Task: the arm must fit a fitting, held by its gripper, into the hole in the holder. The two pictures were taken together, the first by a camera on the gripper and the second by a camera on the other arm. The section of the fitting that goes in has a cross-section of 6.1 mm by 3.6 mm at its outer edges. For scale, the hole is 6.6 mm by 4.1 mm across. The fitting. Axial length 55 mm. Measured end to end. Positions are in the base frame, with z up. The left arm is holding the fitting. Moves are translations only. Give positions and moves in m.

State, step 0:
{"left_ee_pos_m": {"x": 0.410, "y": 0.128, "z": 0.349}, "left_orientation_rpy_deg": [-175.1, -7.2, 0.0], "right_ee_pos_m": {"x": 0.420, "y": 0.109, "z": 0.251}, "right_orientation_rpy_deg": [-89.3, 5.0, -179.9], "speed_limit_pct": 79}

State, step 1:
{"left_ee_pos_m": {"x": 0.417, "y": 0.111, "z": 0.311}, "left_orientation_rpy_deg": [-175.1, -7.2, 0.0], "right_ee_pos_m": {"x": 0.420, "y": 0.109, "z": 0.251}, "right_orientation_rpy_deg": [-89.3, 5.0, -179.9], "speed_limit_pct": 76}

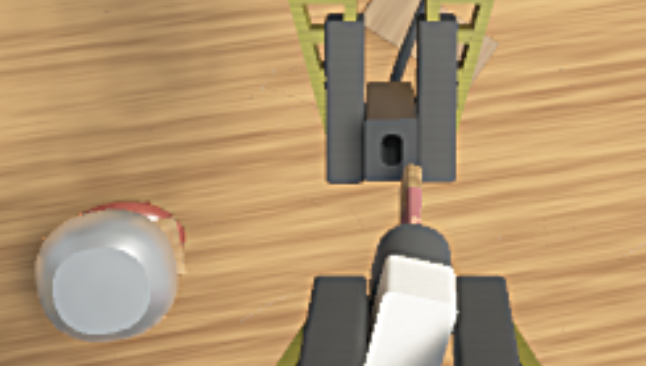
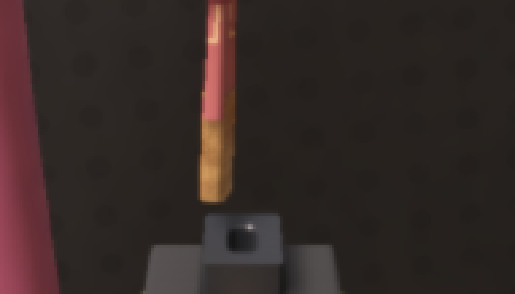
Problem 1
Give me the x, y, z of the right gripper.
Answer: {"x": 0.420, "y": 0.109, "z": 0.251}
